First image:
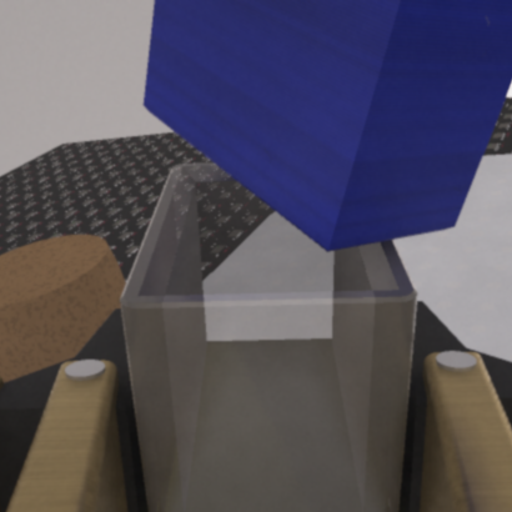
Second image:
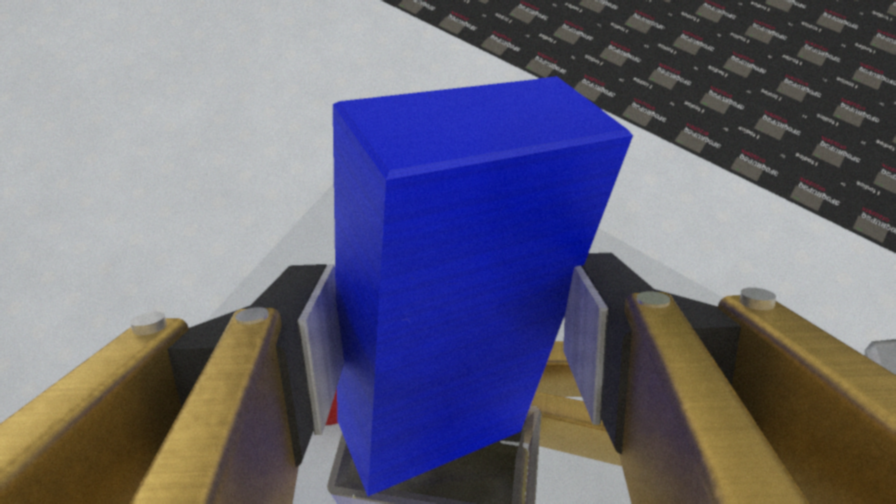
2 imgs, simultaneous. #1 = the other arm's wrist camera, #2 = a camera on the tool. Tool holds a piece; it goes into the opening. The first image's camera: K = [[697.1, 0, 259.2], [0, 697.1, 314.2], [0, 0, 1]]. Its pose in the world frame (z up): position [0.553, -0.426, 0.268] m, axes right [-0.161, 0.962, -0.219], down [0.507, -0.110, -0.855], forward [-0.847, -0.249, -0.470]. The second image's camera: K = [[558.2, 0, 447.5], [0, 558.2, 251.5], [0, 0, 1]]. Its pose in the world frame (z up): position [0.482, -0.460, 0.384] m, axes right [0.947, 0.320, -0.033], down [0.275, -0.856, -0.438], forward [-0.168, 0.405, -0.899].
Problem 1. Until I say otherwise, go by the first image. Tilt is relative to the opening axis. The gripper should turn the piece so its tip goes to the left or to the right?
So the tip goes to the right.

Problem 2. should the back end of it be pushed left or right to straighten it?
left
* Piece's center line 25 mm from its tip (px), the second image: [441, 366]
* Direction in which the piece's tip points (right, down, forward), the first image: [-0.20, 0.81, 0.55]
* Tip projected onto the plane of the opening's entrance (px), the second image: [431, 435]
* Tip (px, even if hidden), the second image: [430, 428]
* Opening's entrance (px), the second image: [437, 447]

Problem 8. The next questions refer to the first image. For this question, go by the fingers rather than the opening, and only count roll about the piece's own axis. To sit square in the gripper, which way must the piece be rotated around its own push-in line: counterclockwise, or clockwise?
It must be rotated clockwise, by 26 degrees.

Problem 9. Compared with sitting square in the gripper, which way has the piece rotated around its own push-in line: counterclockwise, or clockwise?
It has rotated counterclockwise, by 26 degrees.
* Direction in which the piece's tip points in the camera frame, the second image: [-0.12, 0.75, 0.65]
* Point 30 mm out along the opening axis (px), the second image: [433, 401]
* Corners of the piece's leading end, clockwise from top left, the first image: [150, 112], [258, 109], [443, 230], [327, 251]
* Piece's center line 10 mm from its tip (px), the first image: [304, 90]
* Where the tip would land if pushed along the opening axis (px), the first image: [286, 207]
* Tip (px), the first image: [286, 167]
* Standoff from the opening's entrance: 5 mm

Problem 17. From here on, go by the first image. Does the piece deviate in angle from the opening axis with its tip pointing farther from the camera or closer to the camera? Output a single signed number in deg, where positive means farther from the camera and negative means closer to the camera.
6

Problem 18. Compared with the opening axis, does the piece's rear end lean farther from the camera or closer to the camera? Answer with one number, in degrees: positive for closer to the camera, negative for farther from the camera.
6

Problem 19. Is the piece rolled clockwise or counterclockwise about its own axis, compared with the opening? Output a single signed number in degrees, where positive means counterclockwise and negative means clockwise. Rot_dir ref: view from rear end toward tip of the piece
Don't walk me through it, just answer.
36

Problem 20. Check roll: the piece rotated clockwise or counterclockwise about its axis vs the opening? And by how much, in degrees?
36° counterclockwise

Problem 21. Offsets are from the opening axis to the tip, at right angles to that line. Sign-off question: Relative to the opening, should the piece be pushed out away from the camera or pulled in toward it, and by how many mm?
In toward the camera, 2 mm

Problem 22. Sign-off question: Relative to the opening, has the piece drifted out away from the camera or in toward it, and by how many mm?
Out away from the camera, 2 mm
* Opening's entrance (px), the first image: [266, 213]
